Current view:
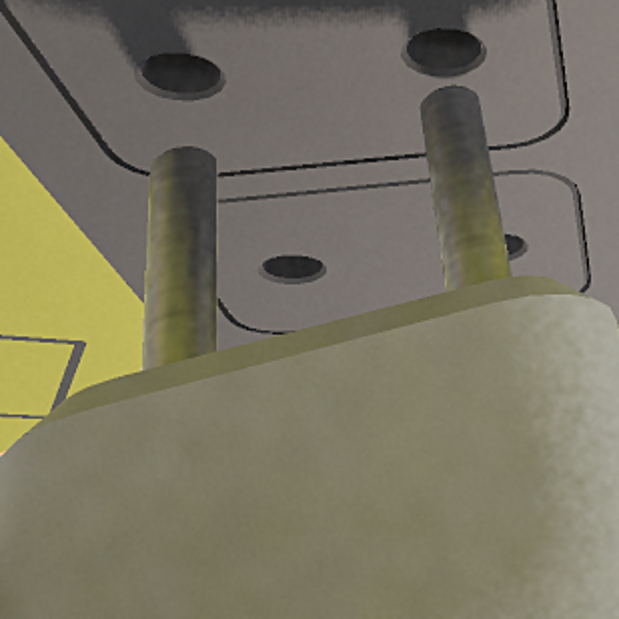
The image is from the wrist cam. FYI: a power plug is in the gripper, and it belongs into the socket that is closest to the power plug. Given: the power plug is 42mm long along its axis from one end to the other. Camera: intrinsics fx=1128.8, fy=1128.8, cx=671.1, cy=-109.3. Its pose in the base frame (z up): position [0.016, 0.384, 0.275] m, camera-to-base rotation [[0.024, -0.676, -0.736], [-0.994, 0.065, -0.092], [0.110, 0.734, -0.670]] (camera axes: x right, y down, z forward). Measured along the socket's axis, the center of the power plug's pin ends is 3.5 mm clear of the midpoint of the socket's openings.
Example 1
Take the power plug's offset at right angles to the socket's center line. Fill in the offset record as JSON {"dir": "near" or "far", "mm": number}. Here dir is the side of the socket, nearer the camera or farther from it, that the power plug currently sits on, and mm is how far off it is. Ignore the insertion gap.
{"dir": "far", "mm": 2.9}
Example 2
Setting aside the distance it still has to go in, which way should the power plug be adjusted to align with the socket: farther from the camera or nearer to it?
Nearer
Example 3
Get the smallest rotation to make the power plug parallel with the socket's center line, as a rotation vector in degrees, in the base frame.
[-9, 0, 0]
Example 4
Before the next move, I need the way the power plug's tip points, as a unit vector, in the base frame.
[-0.01, 0.16, -0.99]
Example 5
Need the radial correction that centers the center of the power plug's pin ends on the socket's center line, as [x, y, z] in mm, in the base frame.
[3.1, 0.1, 0.0]
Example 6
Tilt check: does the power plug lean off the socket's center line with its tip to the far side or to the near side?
far side
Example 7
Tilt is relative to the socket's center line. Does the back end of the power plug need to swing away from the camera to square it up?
Yes
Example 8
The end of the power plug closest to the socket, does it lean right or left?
It leans left.
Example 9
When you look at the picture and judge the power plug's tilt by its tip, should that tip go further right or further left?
The tip should go further right.
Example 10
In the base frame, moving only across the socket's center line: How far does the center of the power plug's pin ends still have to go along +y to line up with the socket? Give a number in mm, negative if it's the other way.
0.1
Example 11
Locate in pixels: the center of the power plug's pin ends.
[319, 128]
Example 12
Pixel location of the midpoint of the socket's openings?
[313, 65]
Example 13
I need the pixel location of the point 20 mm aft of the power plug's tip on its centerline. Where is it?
[339, 402]
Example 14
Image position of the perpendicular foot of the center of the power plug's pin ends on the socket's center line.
[308, 106]
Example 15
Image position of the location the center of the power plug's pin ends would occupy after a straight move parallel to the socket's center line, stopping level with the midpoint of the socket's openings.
[323, 88]
